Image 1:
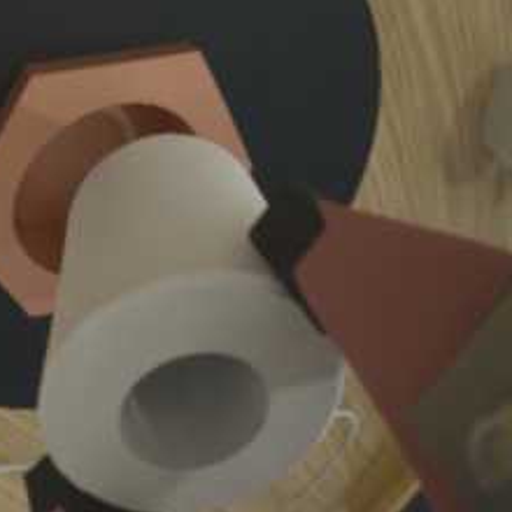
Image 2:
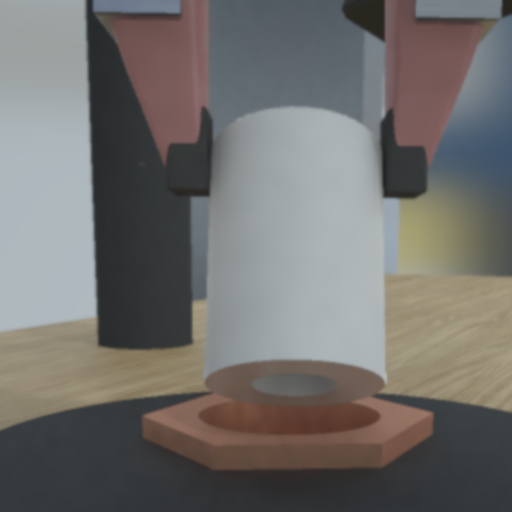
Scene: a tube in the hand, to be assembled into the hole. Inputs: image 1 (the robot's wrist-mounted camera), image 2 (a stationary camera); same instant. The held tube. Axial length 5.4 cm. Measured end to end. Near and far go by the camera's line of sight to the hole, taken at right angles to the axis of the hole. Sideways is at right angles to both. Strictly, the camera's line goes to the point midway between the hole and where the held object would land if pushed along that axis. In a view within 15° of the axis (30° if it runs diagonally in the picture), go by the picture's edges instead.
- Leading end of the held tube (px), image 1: (165, 230)
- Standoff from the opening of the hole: 8.2 mm
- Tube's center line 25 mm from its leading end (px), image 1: (177, 296)
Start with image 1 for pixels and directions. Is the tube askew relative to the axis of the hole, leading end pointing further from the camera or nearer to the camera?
Further
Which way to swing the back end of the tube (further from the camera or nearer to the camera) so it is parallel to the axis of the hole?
Further
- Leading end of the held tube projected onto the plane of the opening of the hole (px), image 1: (148, 207)
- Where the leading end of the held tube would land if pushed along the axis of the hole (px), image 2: (294, 423)
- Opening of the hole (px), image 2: (289, 414)
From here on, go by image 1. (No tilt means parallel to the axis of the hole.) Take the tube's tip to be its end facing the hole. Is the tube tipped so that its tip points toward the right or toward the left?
Its tip points toward the right.
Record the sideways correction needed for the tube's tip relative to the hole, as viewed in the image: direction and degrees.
Left, 10°
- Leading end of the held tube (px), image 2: (295, 385)
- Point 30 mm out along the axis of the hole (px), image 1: (177, 300)
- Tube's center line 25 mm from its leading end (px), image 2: (295, 273)
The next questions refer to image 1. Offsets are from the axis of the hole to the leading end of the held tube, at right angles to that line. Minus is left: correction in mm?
-4.8 mm
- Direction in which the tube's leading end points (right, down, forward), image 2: [0.00, 0.97, -0.23]
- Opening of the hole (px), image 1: (113, 197)
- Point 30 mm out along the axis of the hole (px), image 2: (290, 277)
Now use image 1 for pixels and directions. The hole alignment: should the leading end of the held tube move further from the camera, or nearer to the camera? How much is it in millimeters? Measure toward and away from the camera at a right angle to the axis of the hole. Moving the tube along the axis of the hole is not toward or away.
7.7 mm nearer
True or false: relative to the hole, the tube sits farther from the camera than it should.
True
